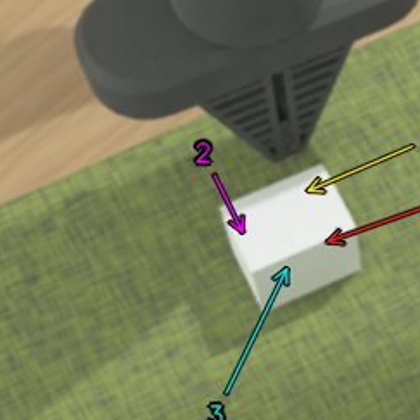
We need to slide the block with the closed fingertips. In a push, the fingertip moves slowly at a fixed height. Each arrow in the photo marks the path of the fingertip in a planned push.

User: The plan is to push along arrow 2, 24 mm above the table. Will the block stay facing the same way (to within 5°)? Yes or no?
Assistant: No
